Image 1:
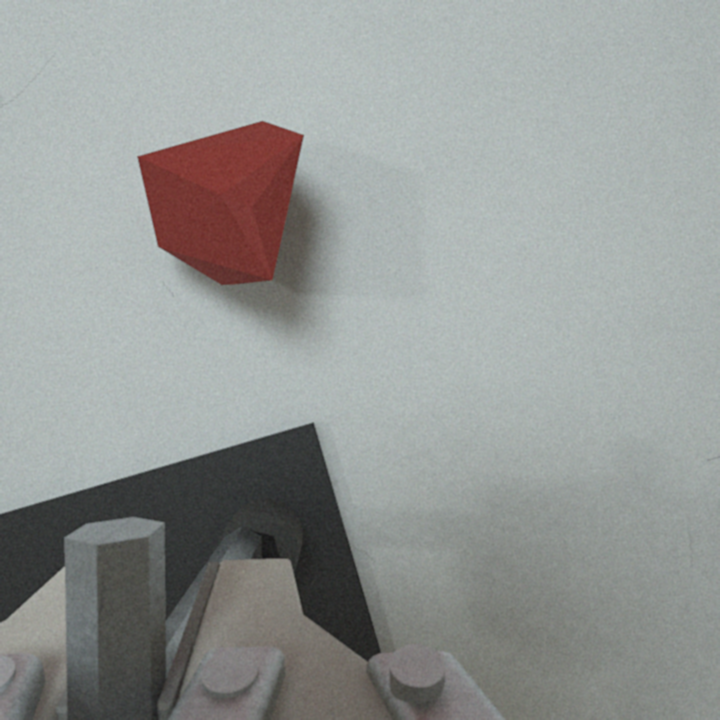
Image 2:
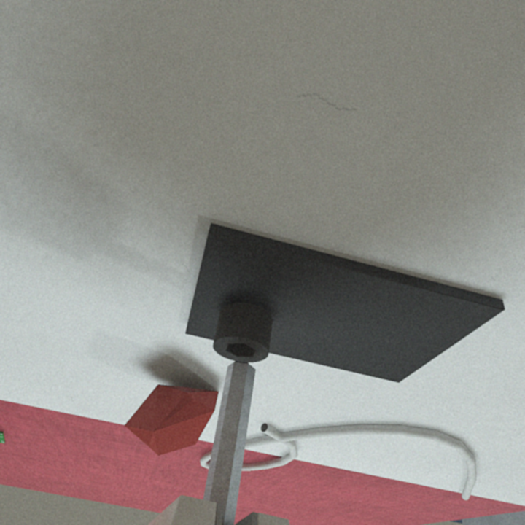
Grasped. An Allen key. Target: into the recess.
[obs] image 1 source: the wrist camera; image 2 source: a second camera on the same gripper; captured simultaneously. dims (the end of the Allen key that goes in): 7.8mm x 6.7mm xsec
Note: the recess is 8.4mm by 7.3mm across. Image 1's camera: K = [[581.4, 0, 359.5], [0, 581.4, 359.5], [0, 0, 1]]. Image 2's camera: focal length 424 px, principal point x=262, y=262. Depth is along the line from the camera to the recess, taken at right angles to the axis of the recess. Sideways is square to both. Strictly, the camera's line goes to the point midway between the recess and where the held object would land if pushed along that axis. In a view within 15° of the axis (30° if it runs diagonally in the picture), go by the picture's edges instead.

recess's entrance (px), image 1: x=258, y=552
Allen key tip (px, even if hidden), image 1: x=243, y=546
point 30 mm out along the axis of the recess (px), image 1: x=225, y=629
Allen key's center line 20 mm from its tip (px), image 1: x=219, y=590
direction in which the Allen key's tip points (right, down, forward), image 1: [-0.02, 0.00, 1.00]
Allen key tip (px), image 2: x=241, y=366
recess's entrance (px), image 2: x=240, y=350
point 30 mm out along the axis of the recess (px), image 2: x=219, y=470
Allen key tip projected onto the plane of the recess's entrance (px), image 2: x=243, y=355
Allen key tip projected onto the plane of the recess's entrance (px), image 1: x=246, y=541
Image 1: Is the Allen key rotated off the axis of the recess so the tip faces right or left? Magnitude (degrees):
1 degree right
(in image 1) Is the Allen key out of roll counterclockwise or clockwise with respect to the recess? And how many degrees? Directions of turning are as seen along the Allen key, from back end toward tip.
15 degrees clockwise
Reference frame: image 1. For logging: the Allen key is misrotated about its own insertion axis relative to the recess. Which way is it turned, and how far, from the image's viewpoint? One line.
clockwise 15 degrees
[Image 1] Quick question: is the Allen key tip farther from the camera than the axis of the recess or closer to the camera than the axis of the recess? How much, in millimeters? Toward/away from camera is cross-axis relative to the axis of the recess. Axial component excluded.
1 mm closer
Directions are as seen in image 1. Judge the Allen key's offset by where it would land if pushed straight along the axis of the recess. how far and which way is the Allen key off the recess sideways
3 mm left
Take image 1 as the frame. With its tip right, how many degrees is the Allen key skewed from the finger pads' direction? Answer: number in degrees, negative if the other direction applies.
1
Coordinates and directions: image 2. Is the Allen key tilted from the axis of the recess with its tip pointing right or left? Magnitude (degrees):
0 degrees
